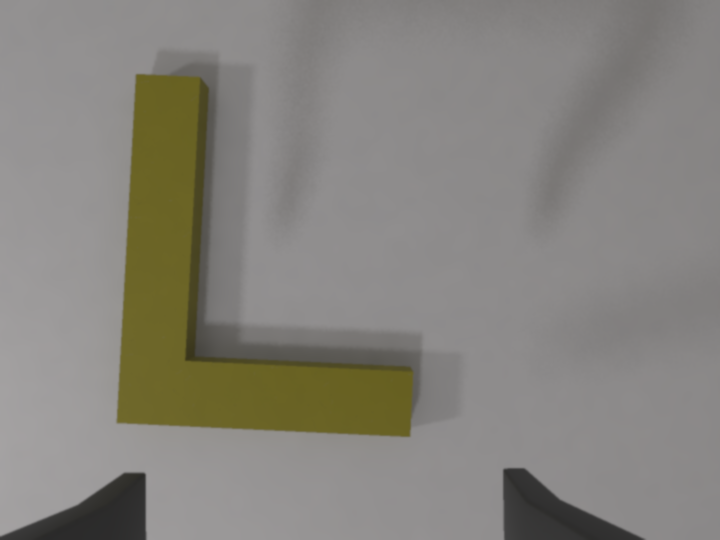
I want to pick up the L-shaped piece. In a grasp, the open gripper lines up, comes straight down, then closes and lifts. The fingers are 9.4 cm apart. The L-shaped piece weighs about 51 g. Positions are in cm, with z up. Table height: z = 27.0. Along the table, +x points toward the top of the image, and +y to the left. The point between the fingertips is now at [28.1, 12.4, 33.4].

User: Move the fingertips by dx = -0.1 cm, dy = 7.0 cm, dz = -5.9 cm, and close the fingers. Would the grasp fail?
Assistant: Yes.

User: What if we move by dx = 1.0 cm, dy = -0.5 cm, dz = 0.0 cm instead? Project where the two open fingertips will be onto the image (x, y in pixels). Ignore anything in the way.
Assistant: [166, 469] and [523, 465]

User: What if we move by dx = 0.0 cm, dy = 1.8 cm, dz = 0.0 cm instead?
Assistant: [79, 508] and [436, 504]

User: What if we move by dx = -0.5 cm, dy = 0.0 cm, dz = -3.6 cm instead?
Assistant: [196, 467] and [469, 464]

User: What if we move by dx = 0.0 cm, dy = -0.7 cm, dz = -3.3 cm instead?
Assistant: [212, 457] and [491, 454]
